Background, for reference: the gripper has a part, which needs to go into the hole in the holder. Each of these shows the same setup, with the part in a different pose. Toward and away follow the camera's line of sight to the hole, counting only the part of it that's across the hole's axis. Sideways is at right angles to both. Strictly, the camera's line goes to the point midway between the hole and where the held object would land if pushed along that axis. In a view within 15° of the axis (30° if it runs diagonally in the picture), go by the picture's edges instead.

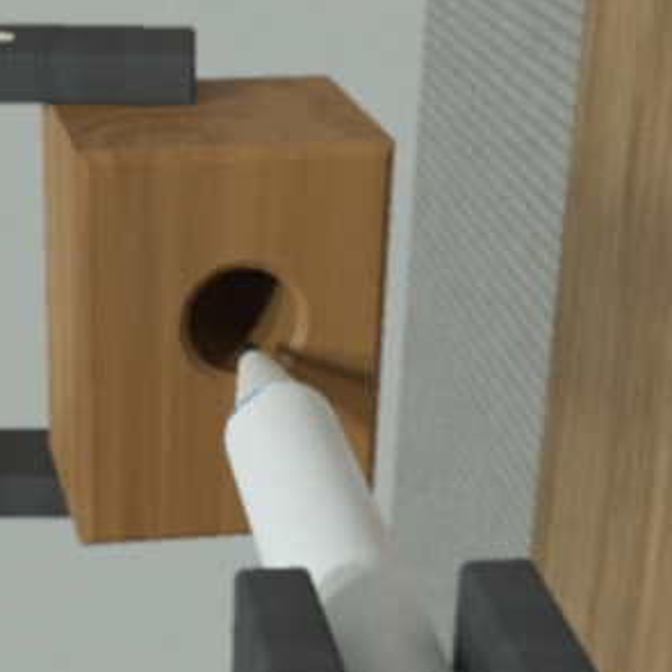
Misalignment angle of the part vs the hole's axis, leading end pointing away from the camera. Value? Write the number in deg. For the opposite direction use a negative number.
+2

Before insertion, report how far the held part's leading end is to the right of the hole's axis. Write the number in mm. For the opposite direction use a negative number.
-0.8

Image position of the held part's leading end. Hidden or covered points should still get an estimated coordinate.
(247, 344)

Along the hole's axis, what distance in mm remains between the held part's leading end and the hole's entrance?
1.4 mm

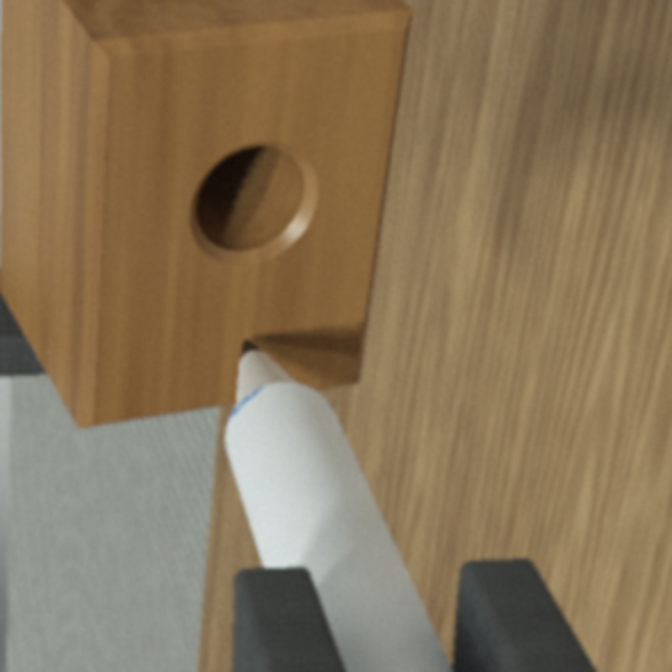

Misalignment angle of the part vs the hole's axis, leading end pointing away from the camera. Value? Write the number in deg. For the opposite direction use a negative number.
+20

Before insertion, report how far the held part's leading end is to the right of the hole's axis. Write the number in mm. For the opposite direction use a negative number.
-9.3

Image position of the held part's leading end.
(247, 344)

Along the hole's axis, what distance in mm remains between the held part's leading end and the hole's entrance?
2.2 mm

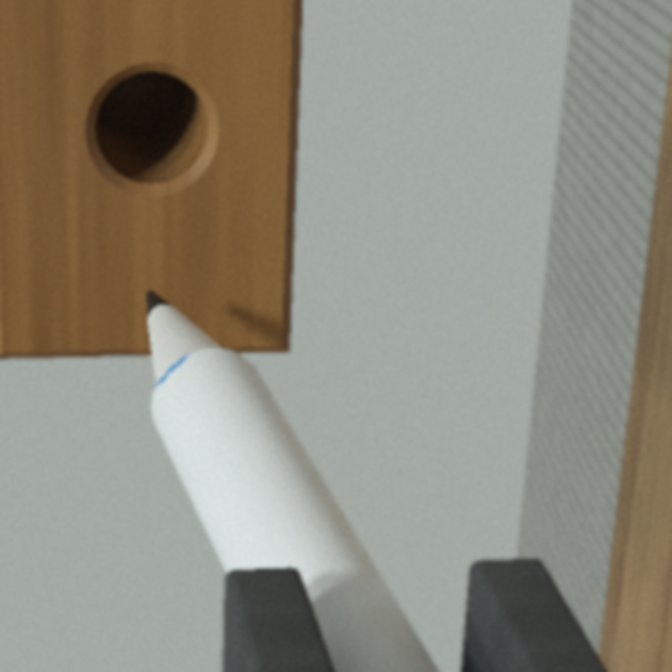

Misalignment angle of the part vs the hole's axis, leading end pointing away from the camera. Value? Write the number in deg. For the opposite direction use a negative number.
-6

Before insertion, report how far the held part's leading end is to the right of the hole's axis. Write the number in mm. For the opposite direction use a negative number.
-5.4

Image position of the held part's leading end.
(150, 295)

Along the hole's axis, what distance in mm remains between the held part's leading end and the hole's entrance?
Can't tell exactly when looking along the axis: roughly 0 to 15 mm. A look from the side would settle it.

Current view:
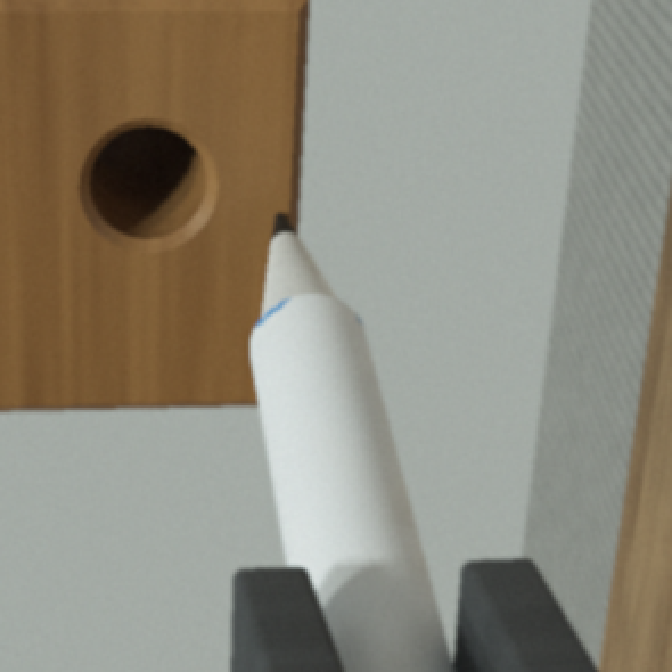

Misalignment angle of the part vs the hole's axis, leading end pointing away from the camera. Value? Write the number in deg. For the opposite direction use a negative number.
-6

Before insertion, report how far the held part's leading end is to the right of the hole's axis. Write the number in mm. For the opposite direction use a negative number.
+12.0

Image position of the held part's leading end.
(279, 216)

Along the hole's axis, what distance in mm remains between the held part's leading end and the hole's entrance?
0.4 mm

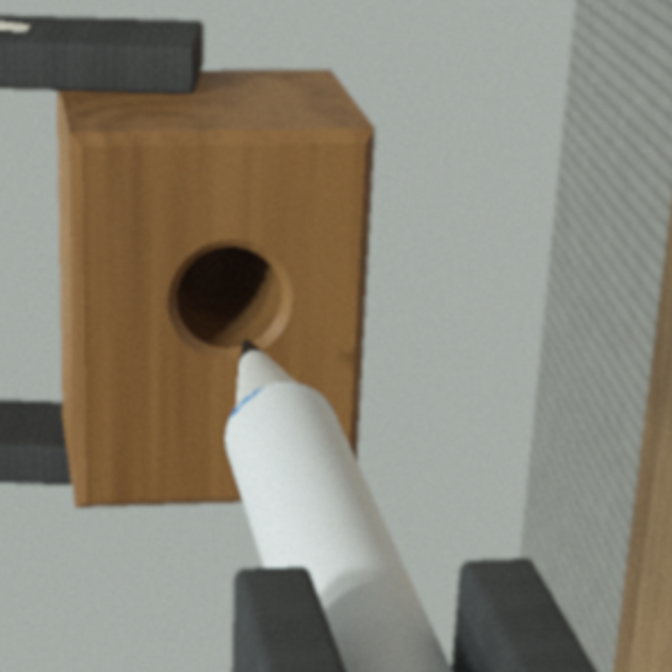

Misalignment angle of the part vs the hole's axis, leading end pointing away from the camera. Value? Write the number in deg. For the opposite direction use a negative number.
0

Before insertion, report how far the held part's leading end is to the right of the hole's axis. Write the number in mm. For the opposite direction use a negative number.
0.0

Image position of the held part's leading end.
(247, 344)

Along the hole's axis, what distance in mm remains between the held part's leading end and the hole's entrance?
14.5 mm

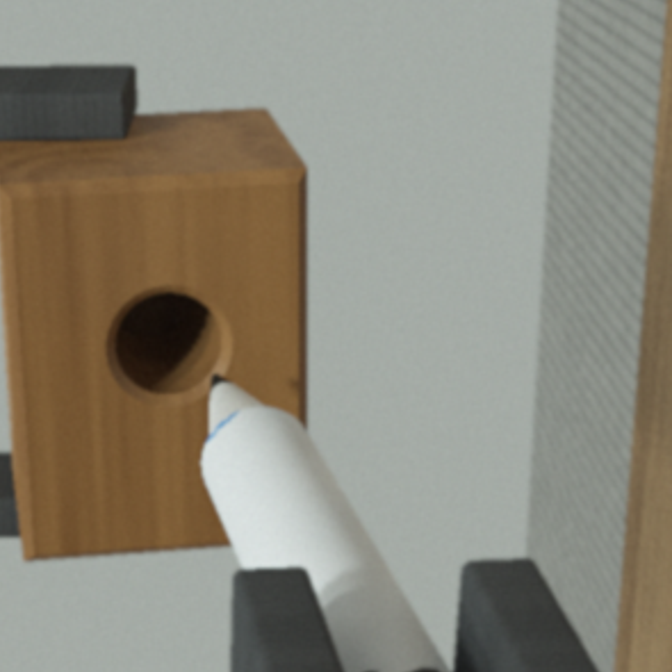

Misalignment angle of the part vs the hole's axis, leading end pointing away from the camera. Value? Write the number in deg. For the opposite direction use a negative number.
+1

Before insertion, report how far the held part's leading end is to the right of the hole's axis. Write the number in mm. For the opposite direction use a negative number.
+3.6

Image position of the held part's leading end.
(215, 378)

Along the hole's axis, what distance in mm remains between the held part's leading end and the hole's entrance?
10.4 mm
